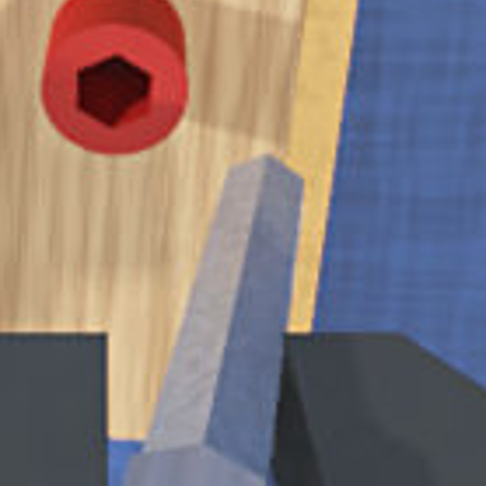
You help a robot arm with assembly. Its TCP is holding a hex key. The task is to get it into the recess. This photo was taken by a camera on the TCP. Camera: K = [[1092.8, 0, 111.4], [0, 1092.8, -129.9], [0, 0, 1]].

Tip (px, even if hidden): [265, 192]
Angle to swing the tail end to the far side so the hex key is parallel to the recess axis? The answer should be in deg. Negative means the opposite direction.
12
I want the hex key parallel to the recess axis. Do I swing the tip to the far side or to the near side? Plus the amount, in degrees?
12 degrees to the near side
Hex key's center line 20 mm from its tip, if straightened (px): [290, 347]
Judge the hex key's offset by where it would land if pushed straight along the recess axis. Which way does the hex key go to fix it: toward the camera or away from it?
Toward the camera, 6.1 mm.
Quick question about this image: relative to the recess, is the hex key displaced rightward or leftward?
It's displaced rightward.
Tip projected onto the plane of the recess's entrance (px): [256, 138]
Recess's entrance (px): [114, 91]
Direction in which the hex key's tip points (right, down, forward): [0.22, -0.12, 0.97]
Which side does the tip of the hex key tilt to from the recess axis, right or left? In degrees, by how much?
10 degrees right
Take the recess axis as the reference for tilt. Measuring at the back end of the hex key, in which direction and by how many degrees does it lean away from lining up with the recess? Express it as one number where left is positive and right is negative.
+10°
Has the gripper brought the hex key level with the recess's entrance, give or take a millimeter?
No
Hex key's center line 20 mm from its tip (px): [243, 297]
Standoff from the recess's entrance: 9.3 mm
